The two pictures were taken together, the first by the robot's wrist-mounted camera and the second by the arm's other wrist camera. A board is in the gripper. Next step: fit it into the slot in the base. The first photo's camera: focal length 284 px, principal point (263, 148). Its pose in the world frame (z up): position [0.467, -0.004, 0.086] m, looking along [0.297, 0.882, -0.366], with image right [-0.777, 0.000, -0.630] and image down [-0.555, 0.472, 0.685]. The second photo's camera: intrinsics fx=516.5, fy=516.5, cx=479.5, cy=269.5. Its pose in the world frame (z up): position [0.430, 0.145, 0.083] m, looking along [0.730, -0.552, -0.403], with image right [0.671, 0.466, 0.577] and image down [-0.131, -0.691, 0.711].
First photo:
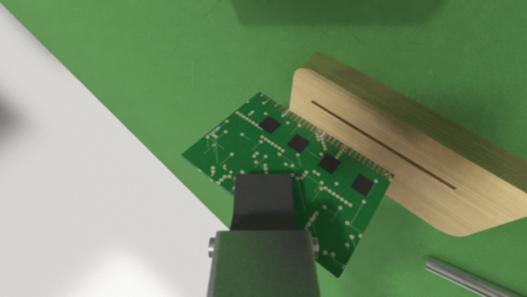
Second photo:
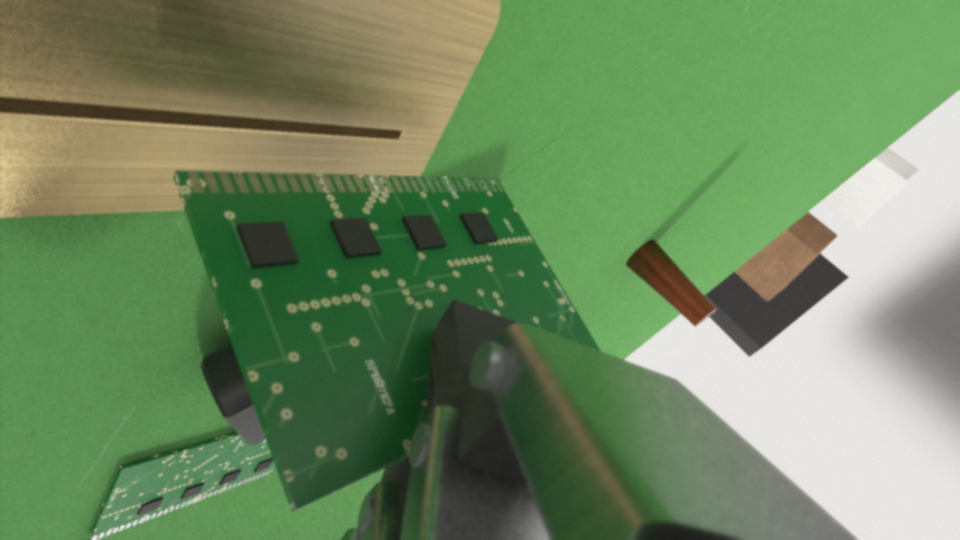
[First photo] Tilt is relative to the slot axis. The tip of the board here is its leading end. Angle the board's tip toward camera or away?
toward
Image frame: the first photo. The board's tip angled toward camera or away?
away
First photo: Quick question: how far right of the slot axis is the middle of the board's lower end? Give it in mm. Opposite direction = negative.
-20
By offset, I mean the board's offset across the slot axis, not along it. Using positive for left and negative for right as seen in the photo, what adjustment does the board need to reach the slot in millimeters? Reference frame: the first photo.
-20 mm
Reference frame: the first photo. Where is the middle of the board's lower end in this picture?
(321, 130)
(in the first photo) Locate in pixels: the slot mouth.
(377, 141)
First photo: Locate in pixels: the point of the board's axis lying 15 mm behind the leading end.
(302, 152)
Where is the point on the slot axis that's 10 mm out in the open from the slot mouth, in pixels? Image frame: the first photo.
(364, 158)
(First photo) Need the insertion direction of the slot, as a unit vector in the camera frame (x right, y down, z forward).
[0.63, -0.68, 0.37]
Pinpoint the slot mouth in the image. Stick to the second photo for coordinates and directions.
(238, 124)
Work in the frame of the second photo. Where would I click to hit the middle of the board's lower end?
(375, 177)
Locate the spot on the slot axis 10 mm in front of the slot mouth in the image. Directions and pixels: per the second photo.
(264, 163)
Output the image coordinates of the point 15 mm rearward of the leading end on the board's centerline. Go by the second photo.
(409, 245)
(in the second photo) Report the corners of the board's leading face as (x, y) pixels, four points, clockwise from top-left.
(184, 169), (493, 177), (489, 182), (182, 176)
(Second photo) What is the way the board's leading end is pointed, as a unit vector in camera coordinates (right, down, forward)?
[-0.46, -0.84, 0.30]
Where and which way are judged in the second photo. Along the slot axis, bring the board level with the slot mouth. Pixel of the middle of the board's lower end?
(346, 139)
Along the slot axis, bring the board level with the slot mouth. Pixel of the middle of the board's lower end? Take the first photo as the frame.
(335, 113)
